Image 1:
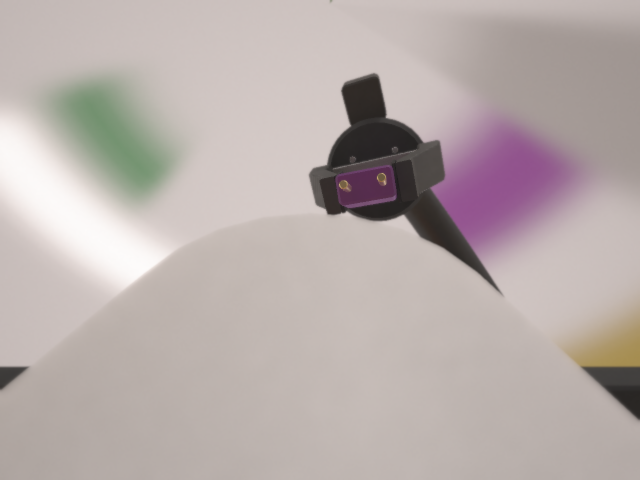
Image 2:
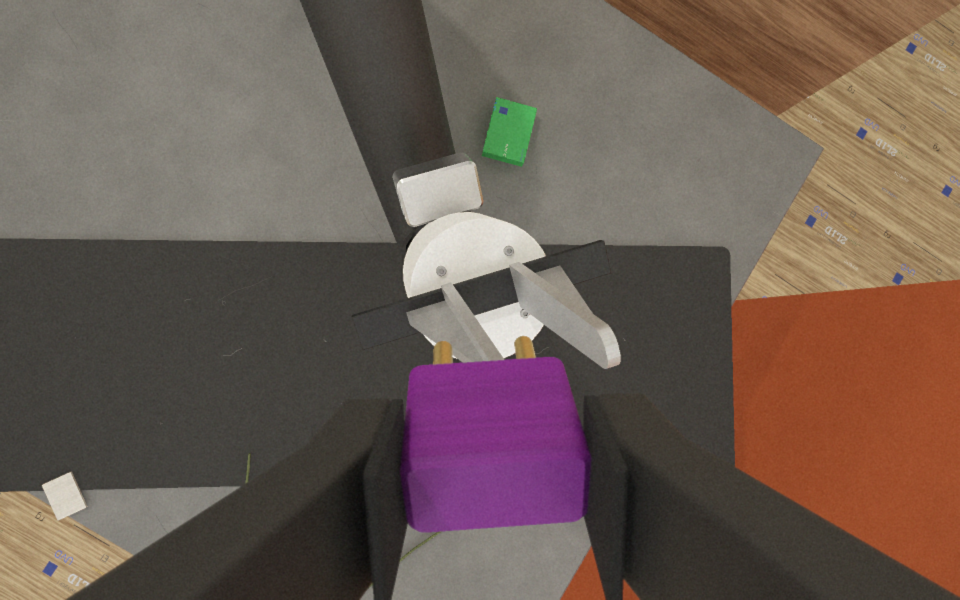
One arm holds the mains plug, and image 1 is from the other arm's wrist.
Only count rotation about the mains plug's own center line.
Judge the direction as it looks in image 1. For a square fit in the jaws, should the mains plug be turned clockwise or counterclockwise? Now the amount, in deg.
Counterclockwise, 1°
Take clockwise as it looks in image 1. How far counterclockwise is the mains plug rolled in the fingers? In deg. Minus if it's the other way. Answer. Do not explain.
-1
